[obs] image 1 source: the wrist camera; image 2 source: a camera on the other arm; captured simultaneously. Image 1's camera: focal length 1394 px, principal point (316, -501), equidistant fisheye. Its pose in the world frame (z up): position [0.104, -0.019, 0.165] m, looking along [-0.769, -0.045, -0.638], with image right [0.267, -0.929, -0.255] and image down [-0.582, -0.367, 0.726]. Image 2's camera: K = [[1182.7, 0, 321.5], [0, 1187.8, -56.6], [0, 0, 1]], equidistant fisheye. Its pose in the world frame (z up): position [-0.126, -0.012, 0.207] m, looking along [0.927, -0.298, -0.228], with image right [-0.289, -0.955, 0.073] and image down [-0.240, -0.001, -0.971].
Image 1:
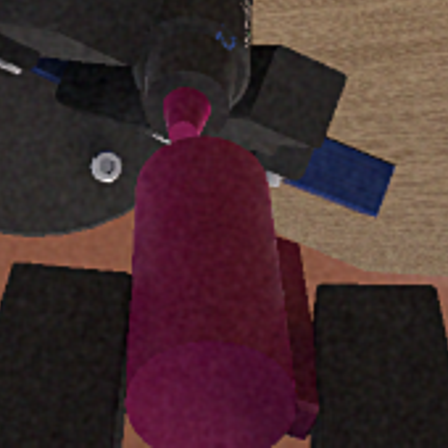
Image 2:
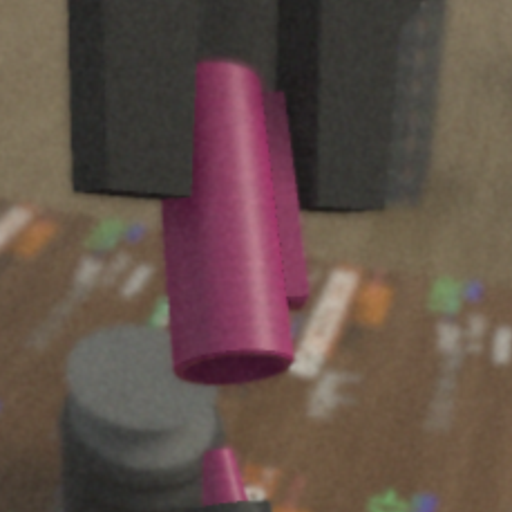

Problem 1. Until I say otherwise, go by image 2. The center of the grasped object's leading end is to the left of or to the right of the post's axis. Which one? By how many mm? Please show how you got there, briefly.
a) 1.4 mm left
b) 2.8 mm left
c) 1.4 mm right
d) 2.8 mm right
Leading end at (234, 370), post at (217, 451)
Gap along the axis ≈ 8.1 mm
Pushed straight on, it lands at (245, 447)
Its miss has a component of 28.5 px right
Scale that way ≈ 10.03 px/mm
Offset = 28.5 / 10.03 = 2.8 mm
Final answer: d
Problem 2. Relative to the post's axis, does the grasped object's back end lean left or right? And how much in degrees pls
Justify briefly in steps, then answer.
Leading end at (234, 370)
30 mm back along its center line: (208, 113)
If it were straight, that would be at (196, 109)
The difference has a component of 11.6 px right
At about 8.88 px/mm, that's 11.6 / 8.88 = 1.3 mm
Its back end leans asin(1.3 / 30) = 2° that way, so its leading end points left
Final answer: 2 degrees right
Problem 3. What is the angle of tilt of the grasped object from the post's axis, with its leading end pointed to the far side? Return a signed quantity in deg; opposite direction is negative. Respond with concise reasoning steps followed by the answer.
Leading end at (234, 370)
30 mm back along its center line: (208, 113)
If it were straight, that would be at (196, 109)
The difference has a component of 5.0 px to the far side
At about 3.91 px/mm, that's 5.0 / 3.91 = 1.3 mm
Its back end leans asin(1.3 / 30) = 2° that way, so its leading end points to the near side
Final answer: -2
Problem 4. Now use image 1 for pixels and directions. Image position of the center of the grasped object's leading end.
(202, 190)
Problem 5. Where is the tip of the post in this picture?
(183, 134)
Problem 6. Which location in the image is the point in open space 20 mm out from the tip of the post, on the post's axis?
(170, 241)
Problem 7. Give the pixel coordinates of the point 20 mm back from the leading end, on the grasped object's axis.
(207, 309)
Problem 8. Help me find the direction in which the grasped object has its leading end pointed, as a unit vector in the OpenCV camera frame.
[-0.09, -0.03, 1.00]
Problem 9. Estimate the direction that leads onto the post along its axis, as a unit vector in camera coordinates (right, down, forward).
[-0.03, -0.04, 1.00]
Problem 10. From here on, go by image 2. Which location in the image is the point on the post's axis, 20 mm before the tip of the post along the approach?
(191, 266)
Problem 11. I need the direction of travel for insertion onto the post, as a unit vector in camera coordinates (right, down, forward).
[0.17, 0.82, -0.54]
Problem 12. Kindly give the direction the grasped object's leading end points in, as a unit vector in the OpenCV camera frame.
[0.13, 0.80, -0.58]
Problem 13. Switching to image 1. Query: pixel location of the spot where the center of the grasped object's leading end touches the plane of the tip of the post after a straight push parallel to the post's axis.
(206, 150)
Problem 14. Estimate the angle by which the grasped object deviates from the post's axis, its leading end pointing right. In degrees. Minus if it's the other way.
-3
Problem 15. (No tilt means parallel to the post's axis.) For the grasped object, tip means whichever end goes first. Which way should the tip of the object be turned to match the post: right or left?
Right
